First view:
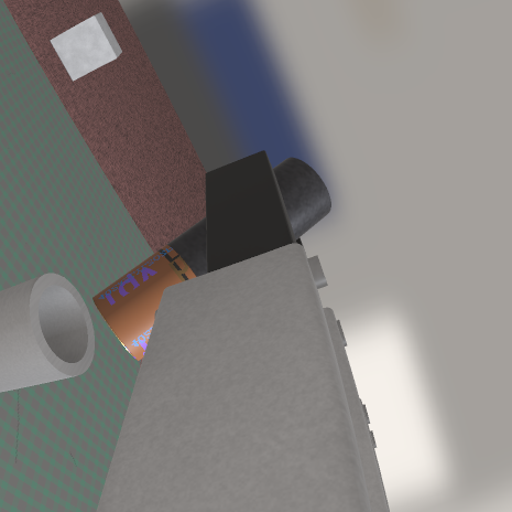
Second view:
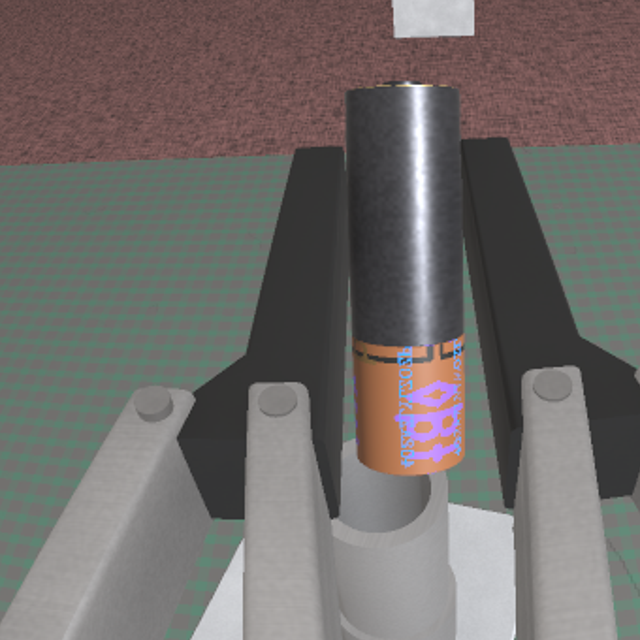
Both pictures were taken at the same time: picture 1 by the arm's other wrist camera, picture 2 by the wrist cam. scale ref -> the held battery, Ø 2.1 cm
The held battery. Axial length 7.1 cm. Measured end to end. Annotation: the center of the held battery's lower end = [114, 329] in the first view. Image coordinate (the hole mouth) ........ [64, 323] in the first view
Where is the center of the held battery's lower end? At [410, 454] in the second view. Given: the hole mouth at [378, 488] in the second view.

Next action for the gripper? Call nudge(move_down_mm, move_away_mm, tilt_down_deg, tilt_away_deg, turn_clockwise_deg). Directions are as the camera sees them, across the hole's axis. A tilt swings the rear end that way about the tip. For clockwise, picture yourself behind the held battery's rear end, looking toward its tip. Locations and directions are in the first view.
nudge(-5.4, -4.8, 18, -25, 0)
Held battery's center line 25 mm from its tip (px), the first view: [188, 275]
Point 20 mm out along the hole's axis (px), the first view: [127, 304]
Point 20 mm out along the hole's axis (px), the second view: [370, 430]
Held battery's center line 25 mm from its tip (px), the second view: [407, 332]
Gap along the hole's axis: 11.7 mm
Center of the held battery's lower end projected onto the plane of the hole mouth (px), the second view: [413, 487]
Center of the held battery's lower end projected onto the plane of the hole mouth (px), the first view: [79, 339]
